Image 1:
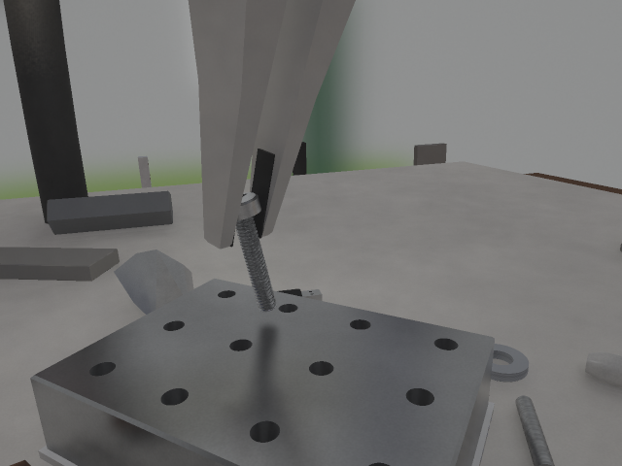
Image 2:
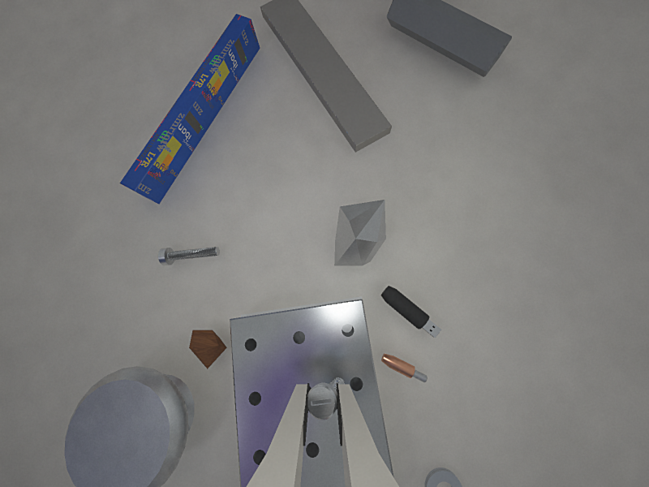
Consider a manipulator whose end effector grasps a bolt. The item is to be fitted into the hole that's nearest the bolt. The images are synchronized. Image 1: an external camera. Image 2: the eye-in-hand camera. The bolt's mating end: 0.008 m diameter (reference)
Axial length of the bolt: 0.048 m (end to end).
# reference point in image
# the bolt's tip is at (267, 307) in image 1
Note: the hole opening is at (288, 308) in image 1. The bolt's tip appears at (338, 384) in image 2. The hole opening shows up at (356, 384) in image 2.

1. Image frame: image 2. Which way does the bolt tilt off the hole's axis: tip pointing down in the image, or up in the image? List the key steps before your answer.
Tip at (338, 384)
30 mm back along its center line: (328, 394)
If it were straight, that would be at (338, 399)
The difference has a component of 5.1 px up in the image
At about 2.05 px/mm, that's 5.1 / 2.05 = 2.5 mm
Its back end leans asin(2.5 / 30) = 5° that way, so its tip points down in the image
Answer: Down

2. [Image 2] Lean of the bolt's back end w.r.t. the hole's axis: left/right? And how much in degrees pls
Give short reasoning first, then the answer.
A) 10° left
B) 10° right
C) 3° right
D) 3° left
Tip at (338, 384)
30 mm back along its center line: (328, 394)
If it were straight, that would be at (338, 399)
The difference has a component of 9.7 px left
At about 1.85 px/mm, that's 9.7 / 1.85 = 5.2 mm
Its back end leans asin(5.2 / 30) = 10° that way, so its tip points right
Answer: A

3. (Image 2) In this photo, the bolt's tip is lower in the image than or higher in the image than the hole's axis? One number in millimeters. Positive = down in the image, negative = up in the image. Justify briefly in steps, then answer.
Tip at (338, 384), hole at (356, 384)
Gap along the axis ≈ 4.9 mm
Pushed straight in, it lands at (338, 381)
Its miss has a component of 1.9 px up in the image
Scale that way ≈ 1.66 px/mm
Offset = 1.9 / 1.66 = 1.1 mm
Answer: -1.1

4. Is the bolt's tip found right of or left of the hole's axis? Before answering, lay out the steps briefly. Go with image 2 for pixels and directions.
Tip at (338, 384), hole at (356, 384)
Gap along the axis ≈ 4.9 mm
Pushed straight in, it lands at (338, 381)
Its miss has a component of 17.6 px left
Scale that way ≈ 1.52 px/mm
Offset = 17.6 / 1.52 = 11.6 mm
Answer: Left
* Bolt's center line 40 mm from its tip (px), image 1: (243, 218)
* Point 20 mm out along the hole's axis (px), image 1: (286, 265)
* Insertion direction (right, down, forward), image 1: [0.03, 0.96, 0.29]
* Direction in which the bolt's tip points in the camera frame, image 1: [0.20, 0.91, 0.37]
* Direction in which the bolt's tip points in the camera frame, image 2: [0.23, 0.30, 0.92]
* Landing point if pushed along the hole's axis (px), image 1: (268, 317)

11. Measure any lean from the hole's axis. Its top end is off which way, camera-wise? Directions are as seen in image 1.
Toward the camera.

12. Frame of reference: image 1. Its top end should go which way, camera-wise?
Away from the camera.
